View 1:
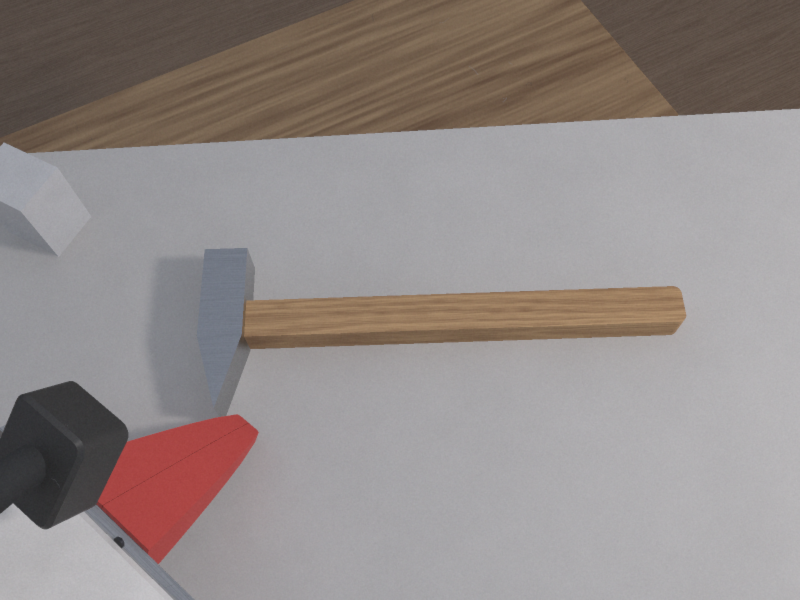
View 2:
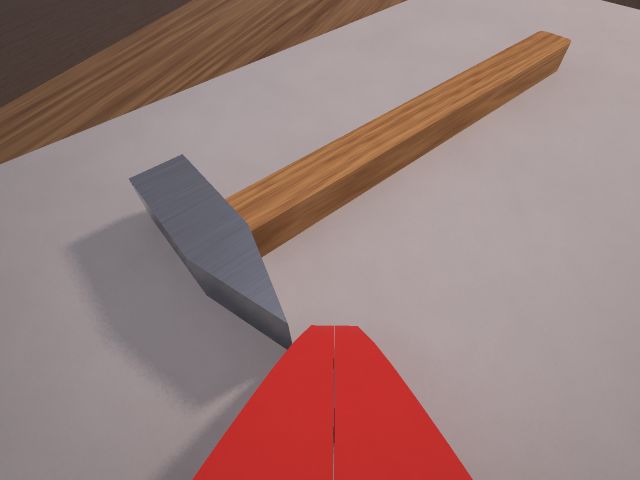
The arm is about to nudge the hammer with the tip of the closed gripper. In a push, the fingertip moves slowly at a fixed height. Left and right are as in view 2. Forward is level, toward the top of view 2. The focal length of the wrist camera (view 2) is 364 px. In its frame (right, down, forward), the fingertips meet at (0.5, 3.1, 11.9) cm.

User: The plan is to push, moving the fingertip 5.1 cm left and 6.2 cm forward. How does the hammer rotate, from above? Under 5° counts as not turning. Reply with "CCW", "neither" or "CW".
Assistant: CW
